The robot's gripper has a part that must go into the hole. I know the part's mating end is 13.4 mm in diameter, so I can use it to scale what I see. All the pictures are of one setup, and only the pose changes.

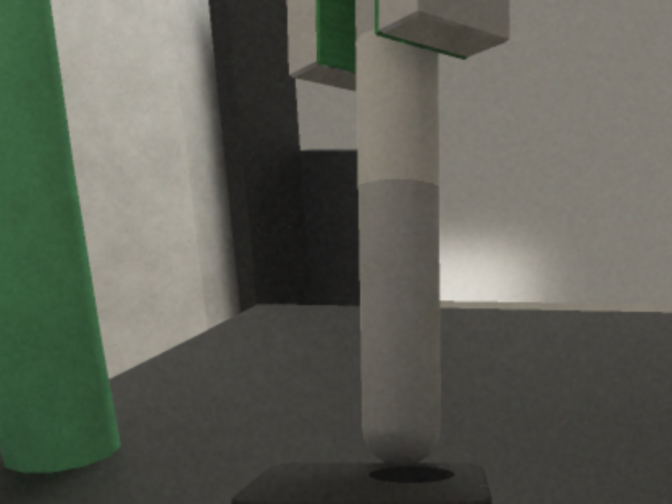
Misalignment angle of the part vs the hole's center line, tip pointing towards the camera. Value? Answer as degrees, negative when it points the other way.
4

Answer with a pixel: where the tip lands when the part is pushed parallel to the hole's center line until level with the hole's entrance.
(402, 466)

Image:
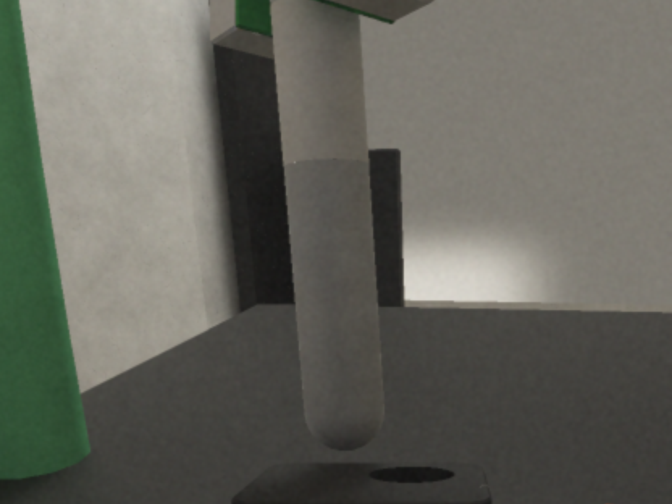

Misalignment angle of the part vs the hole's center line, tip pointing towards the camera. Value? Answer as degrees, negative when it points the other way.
-2

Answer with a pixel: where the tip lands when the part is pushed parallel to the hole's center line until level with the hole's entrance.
(347, 466)

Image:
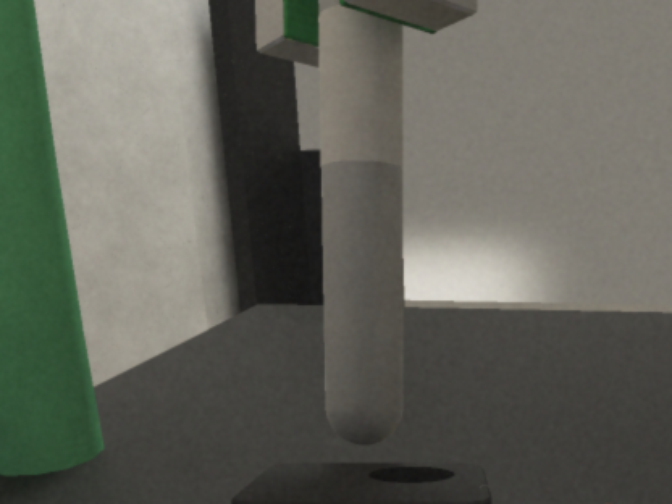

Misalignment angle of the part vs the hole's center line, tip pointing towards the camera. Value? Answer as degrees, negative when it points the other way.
0

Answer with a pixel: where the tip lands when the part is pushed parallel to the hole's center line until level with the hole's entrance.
(365, 463)
